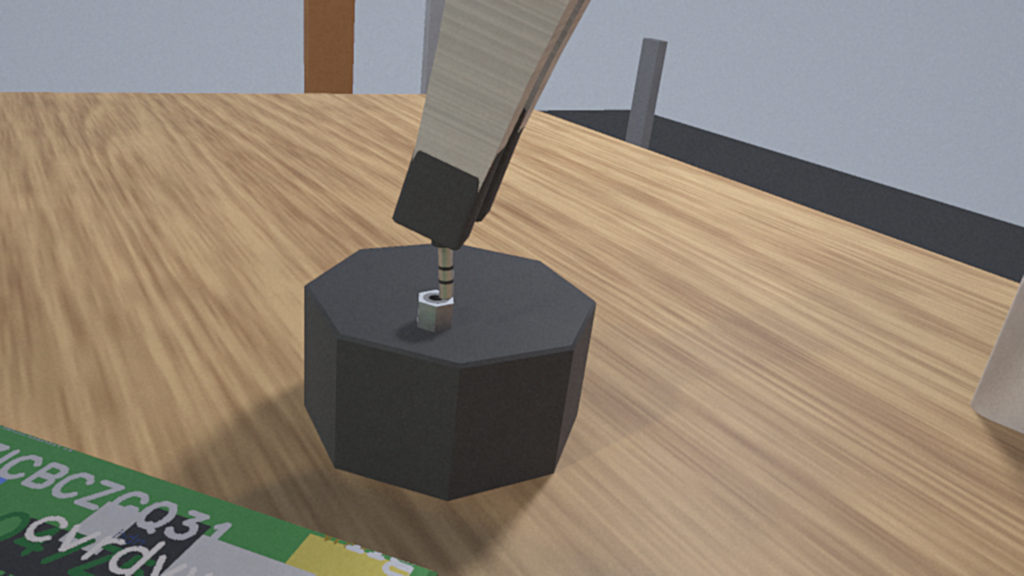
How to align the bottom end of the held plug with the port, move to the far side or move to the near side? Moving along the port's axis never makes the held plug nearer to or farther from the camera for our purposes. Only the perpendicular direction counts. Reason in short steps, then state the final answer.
Tip at [446, 298], port at [436, 298]
Gap along the axis ≈ 3.5 mm
Pushed straight in, it lands at [445, 311]
Its miss has a component of 12.2 px to the near side
Scale that way ≈ 1.71 px/mm
Offset = 12.2 / 1.71 = 7.1 mm
Answer: far side
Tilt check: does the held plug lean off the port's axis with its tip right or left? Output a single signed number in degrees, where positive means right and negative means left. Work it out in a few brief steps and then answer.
Tip at [446, 298]
10 mm back along its center line: [445, 259]
If it were straight, that would be at [449, 259]
The difference has a component of 3.7 px left
At about 4.23 px/mm, that's 3.7 / 4.23 = 0.9 mm
Its upper end leans asin(0.9 / 10) = 5° that way, so its tip points right
Answer: 5
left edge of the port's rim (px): [428, 297]
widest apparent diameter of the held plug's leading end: 10 px
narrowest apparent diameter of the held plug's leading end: 4 px
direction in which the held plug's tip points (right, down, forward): [-0.02, 0.92, 0.38]
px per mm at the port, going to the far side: 1.6
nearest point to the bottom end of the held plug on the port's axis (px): [437, 285]
